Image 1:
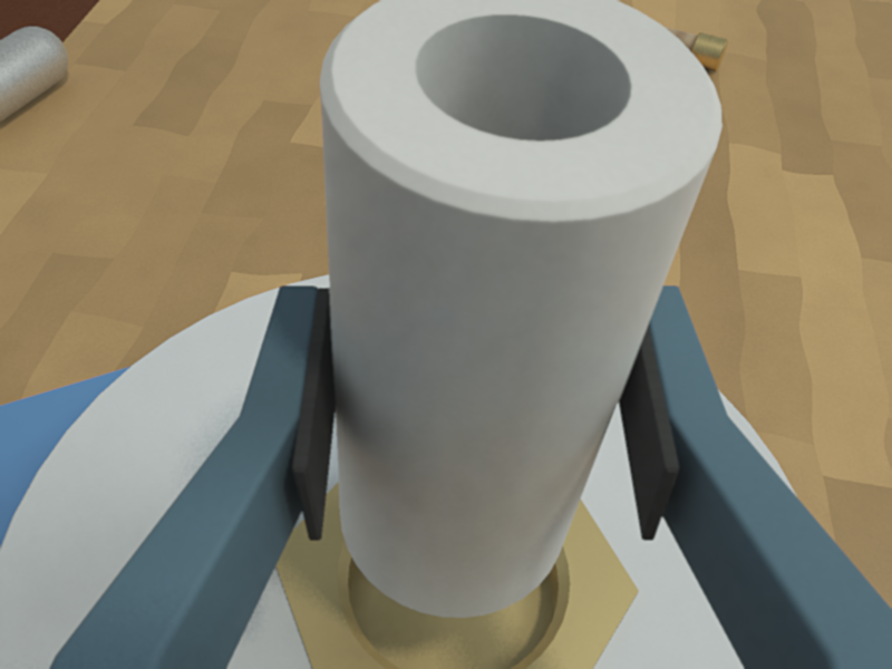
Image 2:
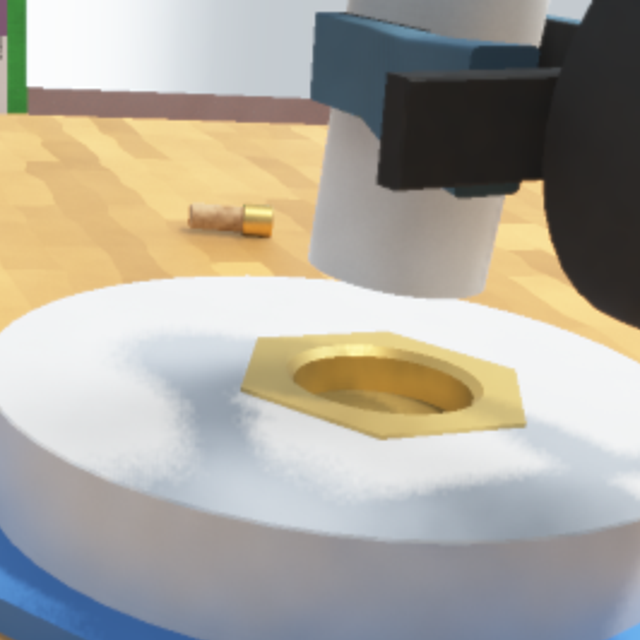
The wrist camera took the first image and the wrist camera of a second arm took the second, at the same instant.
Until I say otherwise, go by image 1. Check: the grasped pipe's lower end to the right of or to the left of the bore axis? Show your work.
Bottom at [453, 507], bore at [453, 571]
Gap along the axis ≈ 25.0 mm
Pushed straight in, it lands at [448, 571]
Its miss has a component of 5.6 px left
Scale that way ≈ 5.04 px/mm
Offset = 5.6 / 5.04 = 1.1 mm
So: left
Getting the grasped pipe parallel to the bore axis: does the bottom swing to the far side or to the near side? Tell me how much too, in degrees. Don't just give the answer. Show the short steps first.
If it were straight, the grasped pipe would be seen about 30° from end-on
It's seen about 29° from end-on
Its top leans 30 - 29 = 1° to the near side, so its bottom points to the far side
So: near side, 1°
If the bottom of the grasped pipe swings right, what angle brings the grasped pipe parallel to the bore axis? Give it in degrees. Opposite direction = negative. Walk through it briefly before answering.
Bottom at [453, 507]
50 mm back along its center line: [482, 325]
If it were straight, that would be at [469, 317]
The difference has a component of 14.5 px right
At about 7.51 px/mm, that's 14.5 / 7.51 = 1.9 mm
Its top leans asin(1.9 / 50) = 2° that way, so its bottom points left
So: 2
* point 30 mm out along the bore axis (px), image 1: [461, 493]
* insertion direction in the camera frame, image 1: [-0.03, 0.66, 0.75]
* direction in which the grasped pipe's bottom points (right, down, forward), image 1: [-0.07, 0.64, 0.77]
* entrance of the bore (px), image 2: [384, 377]
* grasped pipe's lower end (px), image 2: [396, 270]
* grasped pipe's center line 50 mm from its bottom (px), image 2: [443, 26]
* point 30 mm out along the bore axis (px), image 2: [404, 247]
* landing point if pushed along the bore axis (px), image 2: [380, 378]
